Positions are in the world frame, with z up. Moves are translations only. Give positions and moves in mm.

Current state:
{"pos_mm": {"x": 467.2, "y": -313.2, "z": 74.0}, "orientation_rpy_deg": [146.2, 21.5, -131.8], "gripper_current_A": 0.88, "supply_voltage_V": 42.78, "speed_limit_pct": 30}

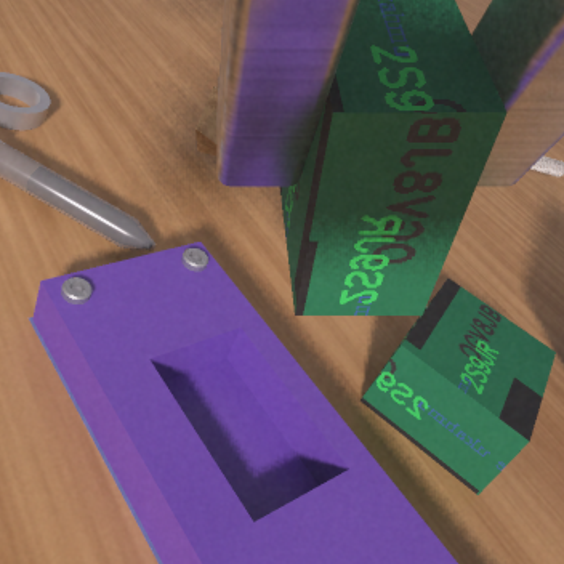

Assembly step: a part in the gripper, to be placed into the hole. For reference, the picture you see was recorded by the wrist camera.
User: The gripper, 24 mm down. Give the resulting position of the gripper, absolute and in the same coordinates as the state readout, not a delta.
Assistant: {"x": 467.2, "y": -313.2, "z": 50.0}
